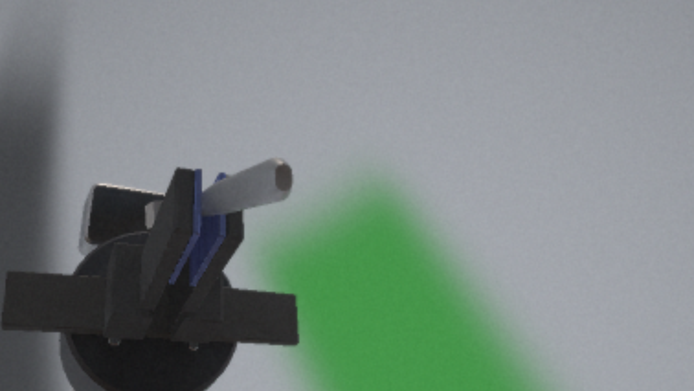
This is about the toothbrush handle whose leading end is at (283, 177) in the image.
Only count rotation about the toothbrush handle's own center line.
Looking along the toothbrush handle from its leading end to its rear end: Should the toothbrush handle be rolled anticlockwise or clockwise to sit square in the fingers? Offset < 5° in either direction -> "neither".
Clockwise
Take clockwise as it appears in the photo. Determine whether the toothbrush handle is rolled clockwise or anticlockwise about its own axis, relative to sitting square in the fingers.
Anticlockwise
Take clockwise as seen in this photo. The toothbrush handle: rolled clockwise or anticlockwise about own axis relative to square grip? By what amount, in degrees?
Anticlockwise, 12°
